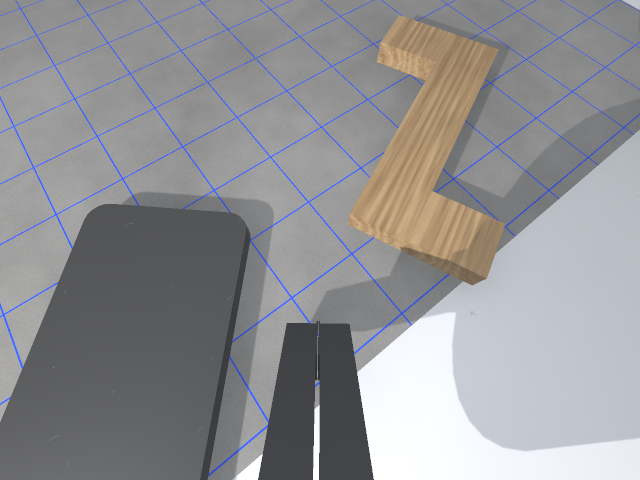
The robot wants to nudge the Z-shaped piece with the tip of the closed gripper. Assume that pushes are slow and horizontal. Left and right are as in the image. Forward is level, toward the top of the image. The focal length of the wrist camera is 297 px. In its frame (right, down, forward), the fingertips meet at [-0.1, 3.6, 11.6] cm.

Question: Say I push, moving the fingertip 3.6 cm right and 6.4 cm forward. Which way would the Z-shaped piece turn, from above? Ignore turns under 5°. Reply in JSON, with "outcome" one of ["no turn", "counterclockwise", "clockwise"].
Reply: {"outcome": "no turn"}

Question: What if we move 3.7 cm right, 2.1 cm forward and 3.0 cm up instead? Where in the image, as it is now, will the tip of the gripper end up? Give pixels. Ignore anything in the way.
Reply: [433, 257]

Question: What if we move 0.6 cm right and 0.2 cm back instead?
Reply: [332, 336]
